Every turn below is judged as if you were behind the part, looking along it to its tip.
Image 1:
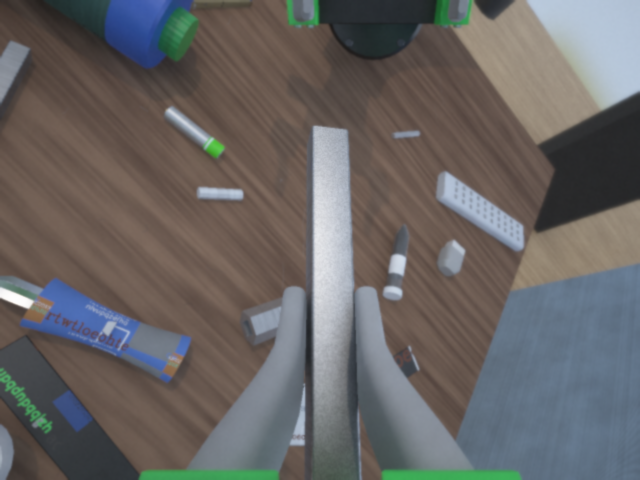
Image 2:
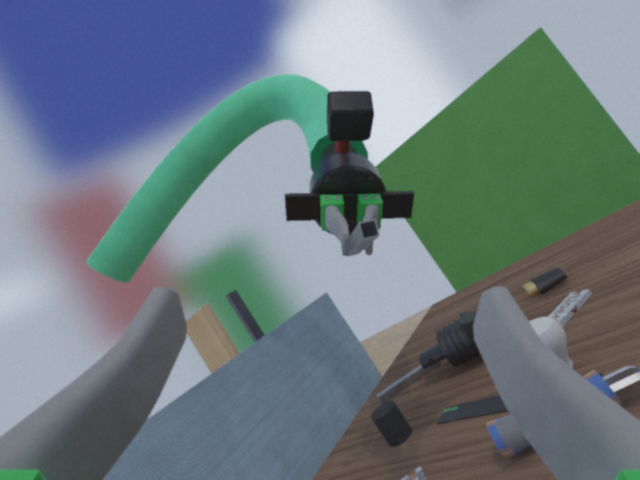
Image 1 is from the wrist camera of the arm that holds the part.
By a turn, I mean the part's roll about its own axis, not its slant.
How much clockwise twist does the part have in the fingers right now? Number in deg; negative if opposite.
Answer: 12
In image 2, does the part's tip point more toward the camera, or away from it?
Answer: toward
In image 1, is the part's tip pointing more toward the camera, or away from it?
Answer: away
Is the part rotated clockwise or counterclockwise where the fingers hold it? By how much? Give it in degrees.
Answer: 12° clockwise
